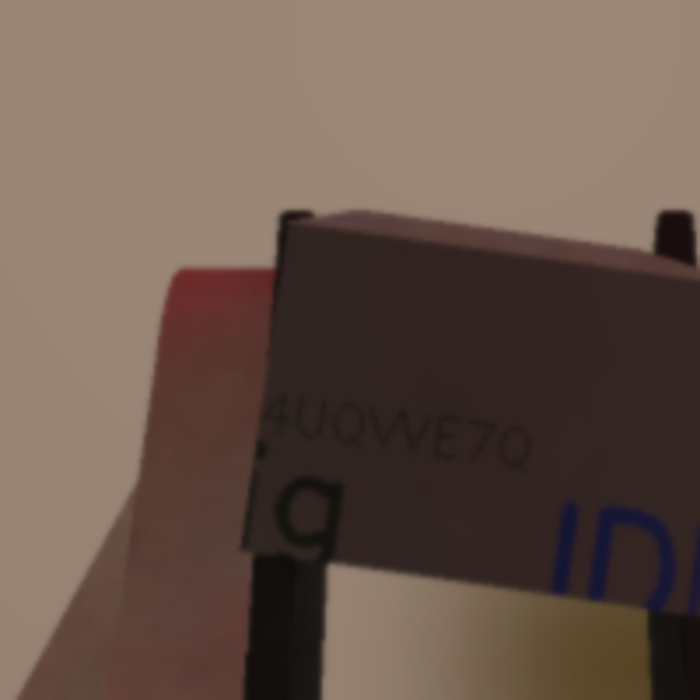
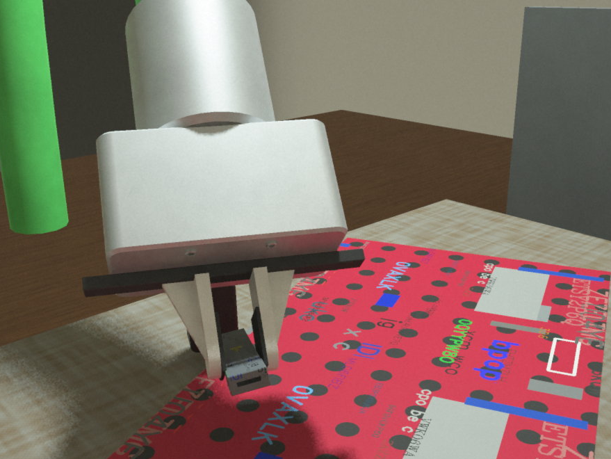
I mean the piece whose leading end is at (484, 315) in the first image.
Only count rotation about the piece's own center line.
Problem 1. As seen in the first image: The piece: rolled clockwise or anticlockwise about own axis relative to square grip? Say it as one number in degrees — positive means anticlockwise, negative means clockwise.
-8

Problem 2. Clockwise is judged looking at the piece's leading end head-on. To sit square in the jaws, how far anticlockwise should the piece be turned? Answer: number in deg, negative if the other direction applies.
-8

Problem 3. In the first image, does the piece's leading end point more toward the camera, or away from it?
Away

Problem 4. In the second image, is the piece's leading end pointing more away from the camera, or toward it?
Toward
